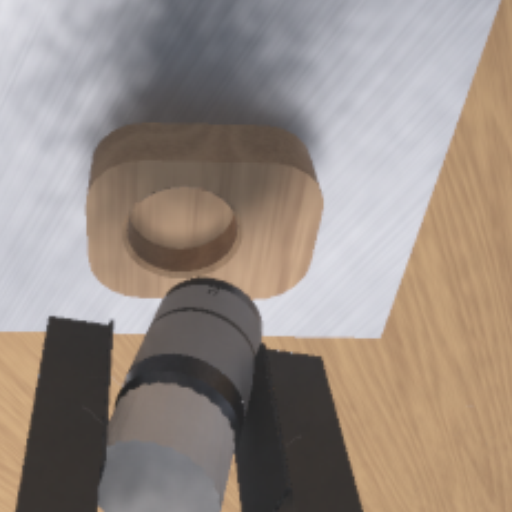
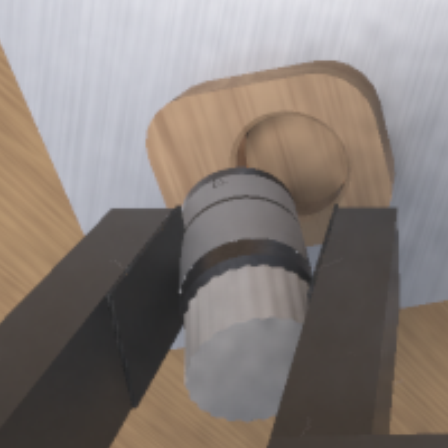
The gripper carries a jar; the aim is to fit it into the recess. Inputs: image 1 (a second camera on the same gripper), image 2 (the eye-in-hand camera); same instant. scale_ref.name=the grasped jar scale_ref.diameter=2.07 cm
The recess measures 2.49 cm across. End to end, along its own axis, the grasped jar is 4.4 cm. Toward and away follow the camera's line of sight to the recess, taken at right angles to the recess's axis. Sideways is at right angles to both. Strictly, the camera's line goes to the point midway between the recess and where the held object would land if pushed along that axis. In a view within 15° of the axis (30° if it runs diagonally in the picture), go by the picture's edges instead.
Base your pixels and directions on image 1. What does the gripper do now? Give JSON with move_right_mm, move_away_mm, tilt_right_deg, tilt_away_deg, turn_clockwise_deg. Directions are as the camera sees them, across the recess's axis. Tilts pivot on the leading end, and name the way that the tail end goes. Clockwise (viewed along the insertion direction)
{"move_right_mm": -5.1, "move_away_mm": -1.9, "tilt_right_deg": 14, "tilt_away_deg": 14, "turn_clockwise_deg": 0}
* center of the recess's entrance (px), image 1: (182, 235)
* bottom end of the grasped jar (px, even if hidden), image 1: (211, 317)
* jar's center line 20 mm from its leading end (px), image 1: (189, 383)
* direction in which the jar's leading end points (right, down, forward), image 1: [0.26, -0.43, 0.87]
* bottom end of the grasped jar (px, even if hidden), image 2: (238, 209)
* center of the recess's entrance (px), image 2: (290, 168)
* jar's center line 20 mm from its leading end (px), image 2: (246, 270)
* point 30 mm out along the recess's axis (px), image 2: (258, 225)
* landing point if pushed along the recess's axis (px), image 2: (266, 167)
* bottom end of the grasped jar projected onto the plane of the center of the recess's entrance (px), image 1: (205, 240)
